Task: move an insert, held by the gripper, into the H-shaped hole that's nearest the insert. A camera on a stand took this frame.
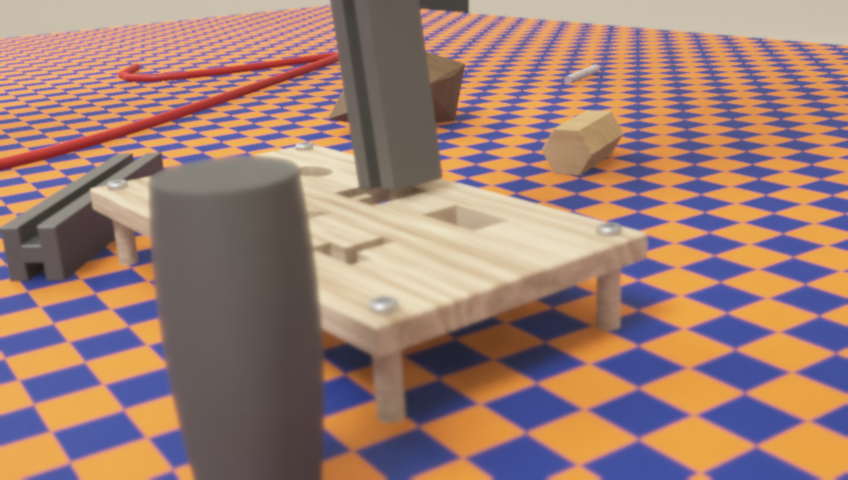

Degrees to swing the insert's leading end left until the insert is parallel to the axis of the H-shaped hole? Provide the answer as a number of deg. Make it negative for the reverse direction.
4.7

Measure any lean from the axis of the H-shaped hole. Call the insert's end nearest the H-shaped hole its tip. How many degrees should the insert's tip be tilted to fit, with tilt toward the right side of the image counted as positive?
-4.7°

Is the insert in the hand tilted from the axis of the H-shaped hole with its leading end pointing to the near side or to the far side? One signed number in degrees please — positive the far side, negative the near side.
-6.4

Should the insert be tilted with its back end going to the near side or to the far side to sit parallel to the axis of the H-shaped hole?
near side

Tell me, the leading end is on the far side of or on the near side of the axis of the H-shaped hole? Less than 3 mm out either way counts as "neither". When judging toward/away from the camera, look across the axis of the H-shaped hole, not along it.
neither
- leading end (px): [400, 183]
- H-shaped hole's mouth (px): [381, 192]
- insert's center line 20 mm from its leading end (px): [388, 101]
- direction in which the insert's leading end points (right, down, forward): [0.14, 0.97, 0.21]
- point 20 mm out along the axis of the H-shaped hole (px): [375, 111]
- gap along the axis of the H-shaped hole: 2 mm
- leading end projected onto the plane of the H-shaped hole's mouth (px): [401, 192]
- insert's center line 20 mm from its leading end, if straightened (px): [395, 102]
